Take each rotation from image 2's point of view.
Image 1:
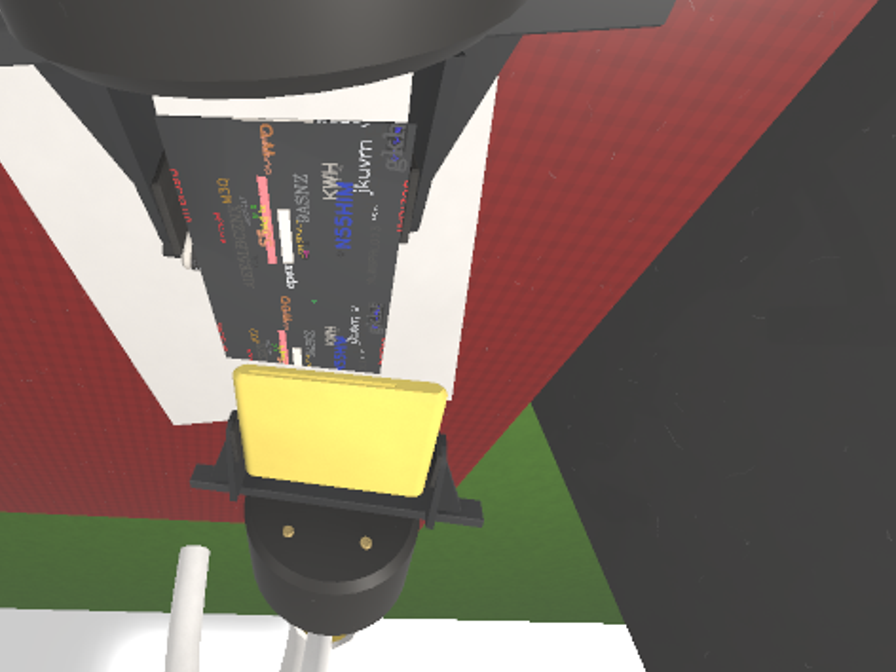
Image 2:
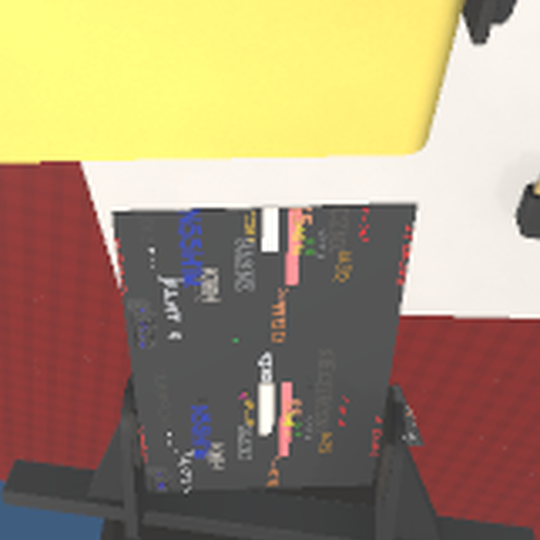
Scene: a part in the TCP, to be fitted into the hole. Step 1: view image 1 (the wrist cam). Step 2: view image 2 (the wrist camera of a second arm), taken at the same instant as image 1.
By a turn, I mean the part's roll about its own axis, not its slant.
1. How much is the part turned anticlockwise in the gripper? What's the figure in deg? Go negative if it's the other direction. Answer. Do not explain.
10.3
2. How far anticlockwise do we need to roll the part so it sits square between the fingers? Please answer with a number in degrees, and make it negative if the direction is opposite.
-10.3
